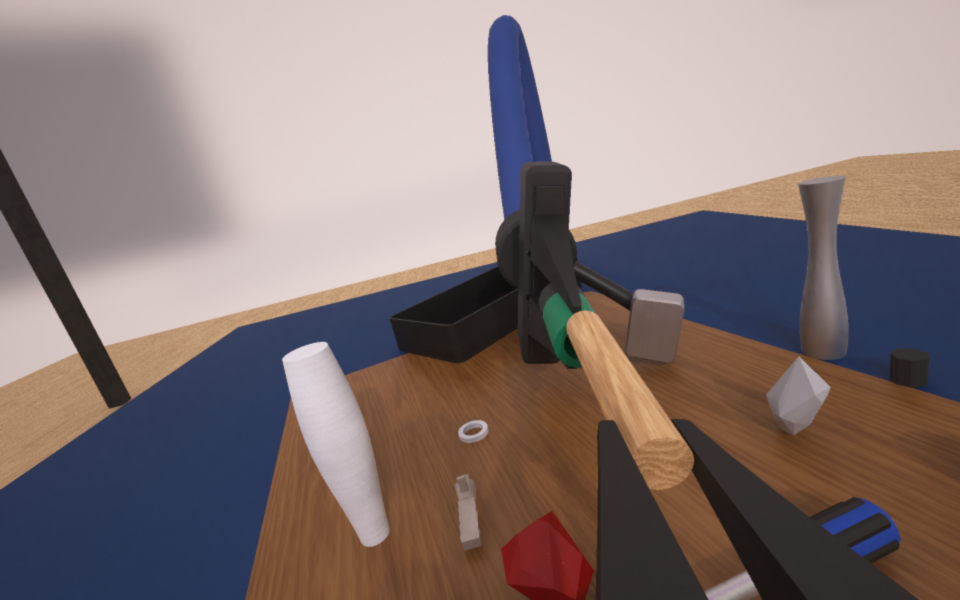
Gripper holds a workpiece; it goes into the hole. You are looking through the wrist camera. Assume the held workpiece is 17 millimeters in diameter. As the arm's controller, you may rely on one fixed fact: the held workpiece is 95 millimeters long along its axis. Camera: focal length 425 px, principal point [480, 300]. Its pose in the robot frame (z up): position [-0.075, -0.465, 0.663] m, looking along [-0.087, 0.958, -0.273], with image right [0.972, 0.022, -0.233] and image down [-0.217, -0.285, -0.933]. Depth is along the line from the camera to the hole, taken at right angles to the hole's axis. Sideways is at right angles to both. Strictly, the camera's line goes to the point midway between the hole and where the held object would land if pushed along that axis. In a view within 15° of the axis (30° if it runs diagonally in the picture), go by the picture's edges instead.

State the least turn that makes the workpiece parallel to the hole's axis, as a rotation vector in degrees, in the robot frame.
[2, 0, 0]
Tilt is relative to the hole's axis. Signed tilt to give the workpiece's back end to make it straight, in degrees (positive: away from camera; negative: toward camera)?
+2°
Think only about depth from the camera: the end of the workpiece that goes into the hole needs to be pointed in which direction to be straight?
Toward the camera
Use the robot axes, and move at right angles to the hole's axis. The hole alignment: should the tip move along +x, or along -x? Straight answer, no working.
-x
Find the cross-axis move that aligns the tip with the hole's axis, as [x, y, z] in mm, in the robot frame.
[-2.2, 0.8, -9.7]
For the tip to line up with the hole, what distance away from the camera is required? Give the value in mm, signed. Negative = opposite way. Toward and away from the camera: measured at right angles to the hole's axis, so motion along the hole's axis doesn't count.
9
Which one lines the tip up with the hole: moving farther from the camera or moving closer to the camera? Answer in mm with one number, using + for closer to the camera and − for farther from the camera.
-9
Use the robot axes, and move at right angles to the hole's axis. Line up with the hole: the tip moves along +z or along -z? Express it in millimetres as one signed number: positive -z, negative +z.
10
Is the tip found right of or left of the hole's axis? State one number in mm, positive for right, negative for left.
5
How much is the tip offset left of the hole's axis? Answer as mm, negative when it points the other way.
-5
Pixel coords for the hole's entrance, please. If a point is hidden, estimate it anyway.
[581, 343]
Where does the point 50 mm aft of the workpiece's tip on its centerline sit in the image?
[613, 379]
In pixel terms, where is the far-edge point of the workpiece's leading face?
[591, 341]
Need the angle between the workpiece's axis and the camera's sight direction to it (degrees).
26 degrees
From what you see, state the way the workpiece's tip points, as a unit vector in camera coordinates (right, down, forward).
[0.02, -0.32, 0.95]
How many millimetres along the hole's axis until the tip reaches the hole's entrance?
2 mm
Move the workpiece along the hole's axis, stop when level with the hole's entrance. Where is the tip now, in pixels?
[583, 325]
